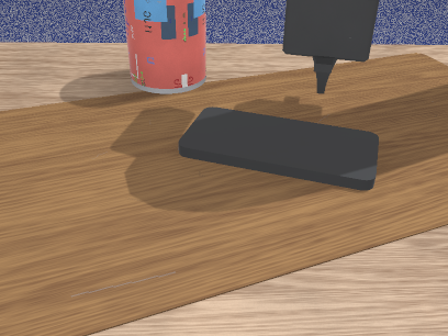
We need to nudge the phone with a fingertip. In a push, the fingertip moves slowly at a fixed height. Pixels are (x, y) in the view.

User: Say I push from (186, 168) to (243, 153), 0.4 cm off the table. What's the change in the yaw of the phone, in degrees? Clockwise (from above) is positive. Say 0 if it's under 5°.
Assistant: 11
